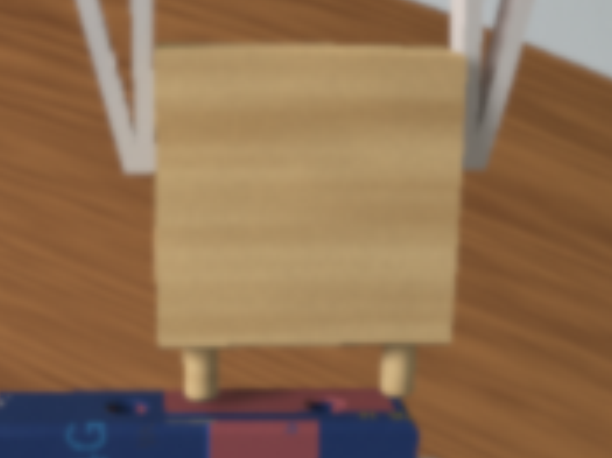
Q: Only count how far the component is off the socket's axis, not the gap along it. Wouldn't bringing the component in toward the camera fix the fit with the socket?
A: Yes
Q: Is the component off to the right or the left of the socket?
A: It's off to the right.
